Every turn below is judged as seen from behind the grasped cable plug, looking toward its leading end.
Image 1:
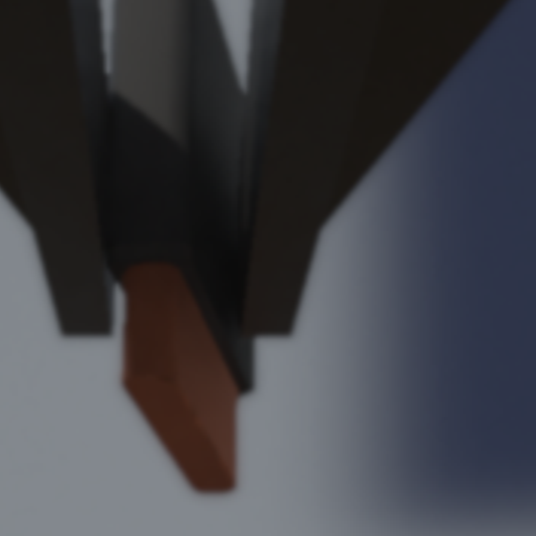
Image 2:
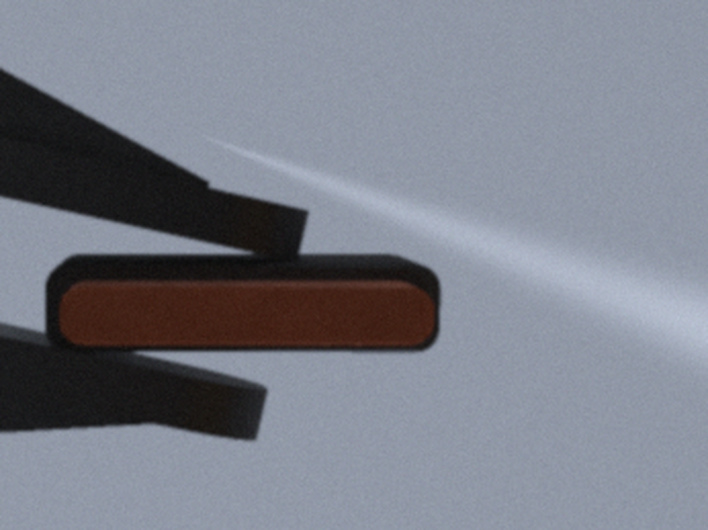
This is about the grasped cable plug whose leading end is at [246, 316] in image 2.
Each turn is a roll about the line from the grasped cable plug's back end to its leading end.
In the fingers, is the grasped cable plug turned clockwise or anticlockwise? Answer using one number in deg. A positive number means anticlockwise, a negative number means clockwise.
-12
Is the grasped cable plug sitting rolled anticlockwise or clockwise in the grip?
Clockwise
